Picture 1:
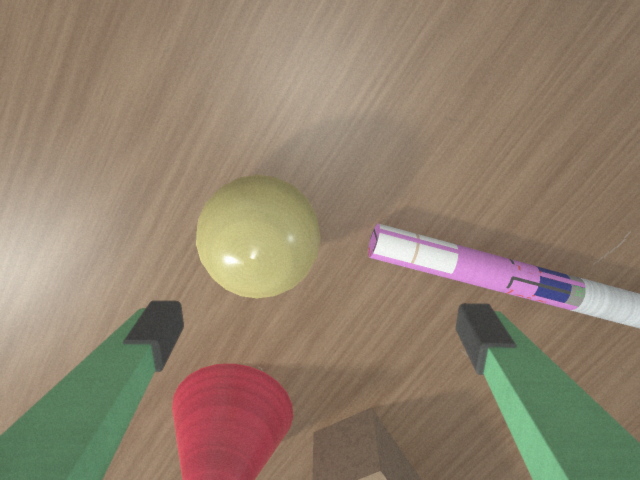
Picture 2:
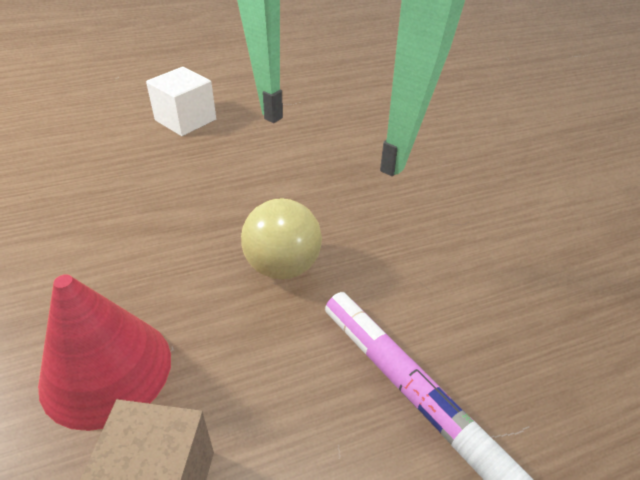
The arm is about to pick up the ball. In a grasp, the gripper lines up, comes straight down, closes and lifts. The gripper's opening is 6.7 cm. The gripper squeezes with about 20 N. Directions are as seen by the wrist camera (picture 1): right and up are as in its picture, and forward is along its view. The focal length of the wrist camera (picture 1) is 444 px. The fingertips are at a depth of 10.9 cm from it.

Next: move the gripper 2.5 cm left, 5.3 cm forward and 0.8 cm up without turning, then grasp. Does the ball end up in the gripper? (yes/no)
no

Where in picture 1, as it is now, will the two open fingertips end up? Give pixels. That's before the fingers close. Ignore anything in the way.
(159, 269) and (343, 270)
